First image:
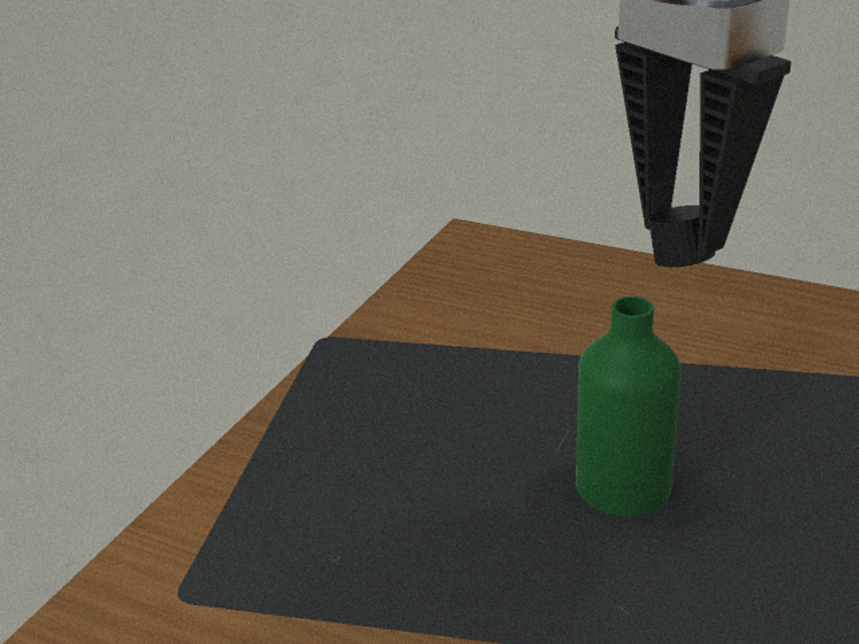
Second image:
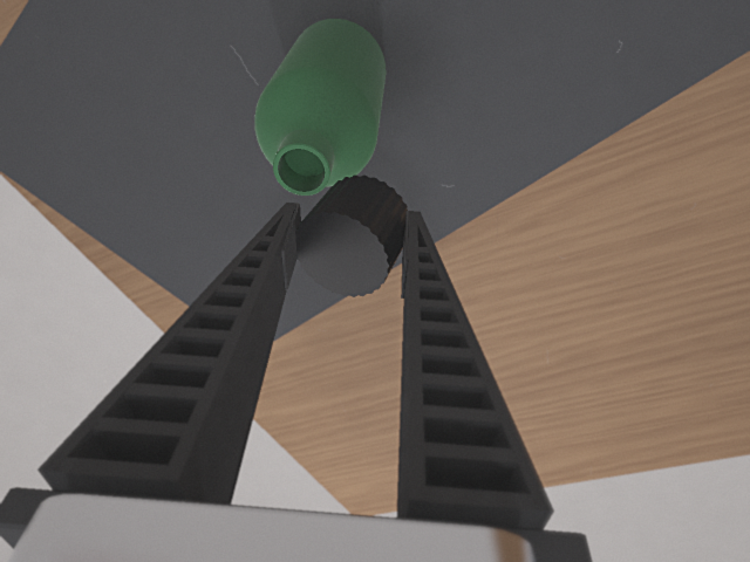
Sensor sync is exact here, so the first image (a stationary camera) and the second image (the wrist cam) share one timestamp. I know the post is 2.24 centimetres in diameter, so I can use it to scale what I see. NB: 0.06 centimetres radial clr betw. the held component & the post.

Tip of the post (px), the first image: (632, 306)
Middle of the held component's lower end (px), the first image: (684, 257)
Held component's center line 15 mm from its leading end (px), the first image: (680, 228)
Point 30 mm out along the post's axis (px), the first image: (635, 255)
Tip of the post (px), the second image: (301, 170)
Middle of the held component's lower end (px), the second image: (367, 217)
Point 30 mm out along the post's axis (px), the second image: (286, 212)
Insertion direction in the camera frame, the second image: [0.06, -0.64, 0.76]
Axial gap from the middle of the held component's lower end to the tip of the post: 38.4 mm
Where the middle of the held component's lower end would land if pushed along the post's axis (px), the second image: (374, 162)
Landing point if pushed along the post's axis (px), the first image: (679, 324)

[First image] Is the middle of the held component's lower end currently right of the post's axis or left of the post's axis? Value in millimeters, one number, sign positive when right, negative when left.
24.5

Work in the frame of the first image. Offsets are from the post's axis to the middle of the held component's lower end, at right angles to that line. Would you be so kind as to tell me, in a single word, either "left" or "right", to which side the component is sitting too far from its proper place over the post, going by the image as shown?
right

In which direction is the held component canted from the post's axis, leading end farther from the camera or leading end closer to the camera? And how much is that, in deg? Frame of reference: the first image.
11 degrees closer

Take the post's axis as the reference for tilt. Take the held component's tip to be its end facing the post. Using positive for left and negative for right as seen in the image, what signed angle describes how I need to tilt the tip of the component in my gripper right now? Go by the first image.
12°

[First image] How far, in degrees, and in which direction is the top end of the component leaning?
12° to the left

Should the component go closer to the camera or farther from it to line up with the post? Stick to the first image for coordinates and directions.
Farther
